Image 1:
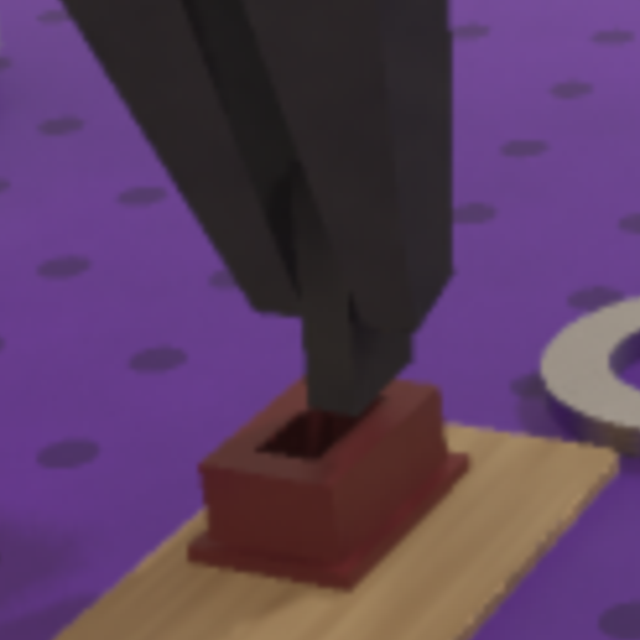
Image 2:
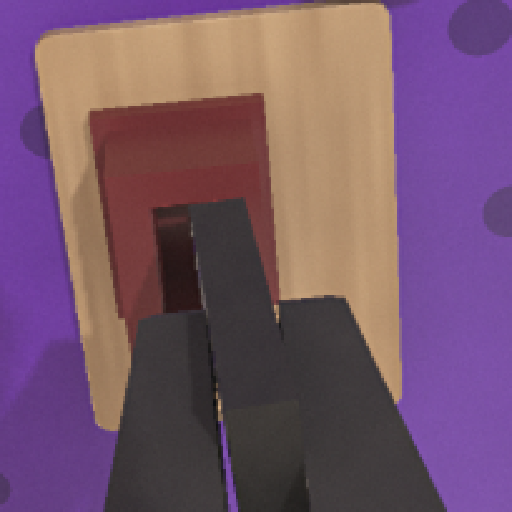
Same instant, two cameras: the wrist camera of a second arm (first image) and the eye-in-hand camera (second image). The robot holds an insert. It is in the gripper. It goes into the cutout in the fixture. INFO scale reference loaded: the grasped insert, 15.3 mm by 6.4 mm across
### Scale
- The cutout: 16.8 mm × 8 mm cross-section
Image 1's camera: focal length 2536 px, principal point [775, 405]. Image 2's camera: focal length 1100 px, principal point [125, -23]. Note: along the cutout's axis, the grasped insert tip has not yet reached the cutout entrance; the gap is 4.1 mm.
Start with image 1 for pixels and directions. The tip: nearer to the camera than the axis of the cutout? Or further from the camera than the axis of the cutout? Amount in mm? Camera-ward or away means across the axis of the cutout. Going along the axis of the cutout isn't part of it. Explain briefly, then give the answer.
Image 1: tip at [362, 383], cutout at [322, 423]
Image 2: tip at [223, 257], cutout at [191, 265]
Let g be the gap along the axis, d the offset away from image 1's camera, and s the offset to the right in image 1
s ≈ 5.3 mm
In image 1 it looks 4.1 mm out along the axis: 0.89 g + 0.45 d = 4.1
In image 2 it looks -0.7 mm out along the axis: 0.6 g - 0.66 d - 0.46 s = -0.7
Solving: g = 4.1 mm, d = 1.1 mm
Answer: 1.1 mm further

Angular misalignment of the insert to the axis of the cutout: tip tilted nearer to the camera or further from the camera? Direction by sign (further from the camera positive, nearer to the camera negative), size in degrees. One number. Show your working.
If it were straight, the insert would be seen about 64° from end-on
It's seen about 62° from end-on
Its tail end leans 64 - 62 = 2° nearer to the camera, so its tip points further from the camera
Answer: 2

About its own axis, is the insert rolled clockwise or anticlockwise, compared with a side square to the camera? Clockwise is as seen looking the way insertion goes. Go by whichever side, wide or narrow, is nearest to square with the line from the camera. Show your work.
Across its tip, its midline runs from [338, 378] to [386, 387]
Square to the camera, that would run from [334, 385] to [389, 381]
So it's rolled about 29° clockwise
Answer: clockwise

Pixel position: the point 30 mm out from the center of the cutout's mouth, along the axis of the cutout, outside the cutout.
[291, 192]

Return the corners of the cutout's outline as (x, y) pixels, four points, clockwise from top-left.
[256, 450], [328, 388], [385, 397], [315, 460]

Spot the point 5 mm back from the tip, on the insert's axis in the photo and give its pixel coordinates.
[359, 346]

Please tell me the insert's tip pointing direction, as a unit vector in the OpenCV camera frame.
[-0.02, 0.88, 0.48]

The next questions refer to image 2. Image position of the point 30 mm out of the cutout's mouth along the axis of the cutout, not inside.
[207, 460]

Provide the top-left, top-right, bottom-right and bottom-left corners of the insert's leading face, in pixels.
[188, 205], [244, 196], [258, 306], [204, 314]

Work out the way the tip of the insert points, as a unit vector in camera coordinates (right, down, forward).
[-0.05, -0.37, 0.93]

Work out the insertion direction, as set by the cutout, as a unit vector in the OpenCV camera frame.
[0.01, -0.38, 0.93]

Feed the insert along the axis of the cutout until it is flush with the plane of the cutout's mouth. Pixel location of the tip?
[221, 235]

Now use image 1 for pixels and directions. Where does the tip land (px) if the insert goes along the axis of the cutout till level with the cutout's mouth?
[365, 413]
